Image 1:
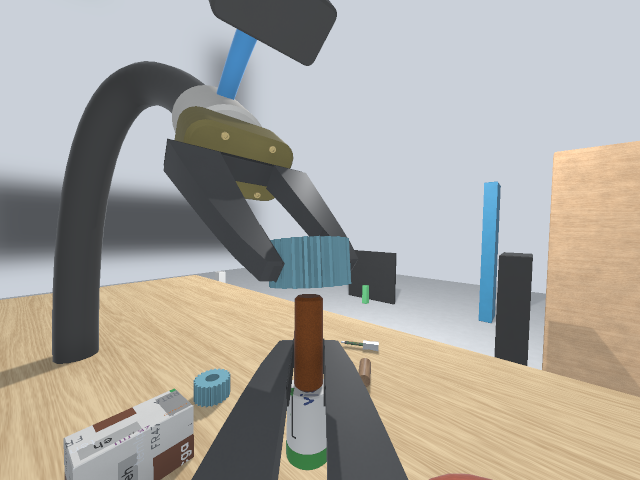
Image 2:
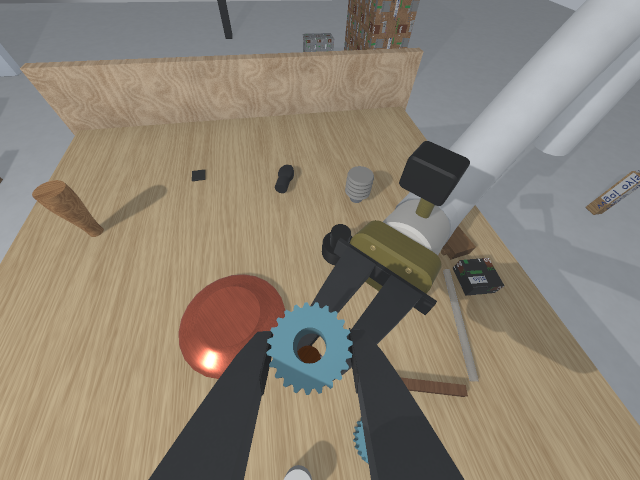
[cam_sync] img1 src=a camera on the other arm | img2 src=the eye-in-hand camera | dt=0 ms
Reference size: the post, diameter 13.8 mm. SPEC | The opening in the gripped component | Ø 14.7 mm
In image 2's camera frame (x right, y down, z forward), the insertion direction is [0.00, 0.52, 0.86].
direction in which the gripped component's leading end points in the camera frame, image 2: [0.01, 0.46, 0.89]
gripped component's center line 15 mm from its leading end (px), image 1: (309, 252)
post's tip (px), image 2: (307, 359)
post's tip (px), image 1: (308, 295)
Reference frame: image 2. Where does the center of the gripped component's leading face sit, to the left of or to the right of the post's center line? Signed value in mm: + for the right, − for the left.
2.1
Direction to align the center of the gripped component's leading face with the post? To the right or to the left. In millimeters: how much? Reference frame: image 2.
2.1 mm left
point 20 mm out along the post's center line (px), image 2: (305, 353)
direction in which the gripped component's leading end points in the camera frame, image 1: [0.04, 0.99, -0.09]
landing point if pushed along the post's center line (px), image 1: (310, 297)
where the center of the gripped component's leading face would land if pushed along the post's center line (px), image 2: (311, 350)
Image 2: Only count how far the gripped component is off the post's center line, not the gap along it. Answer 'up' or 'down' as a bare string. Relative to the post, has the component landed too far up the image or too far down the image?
up
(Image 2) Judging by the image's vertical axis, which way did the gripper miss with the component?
Up
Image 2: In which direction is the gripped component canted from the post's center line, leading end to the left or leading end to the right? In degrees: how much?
0°
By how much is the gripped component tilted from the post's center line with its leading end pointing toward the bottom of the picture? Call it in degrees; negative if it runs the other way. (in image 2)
-4
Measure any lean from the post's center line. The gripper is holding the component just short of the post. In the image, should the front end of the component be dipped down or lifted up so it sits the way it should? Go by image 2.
down
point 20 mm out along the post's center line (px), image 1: (308, 253)
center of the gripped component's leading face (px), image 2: (311, 348)
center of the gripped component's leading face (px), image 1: (310, 284)
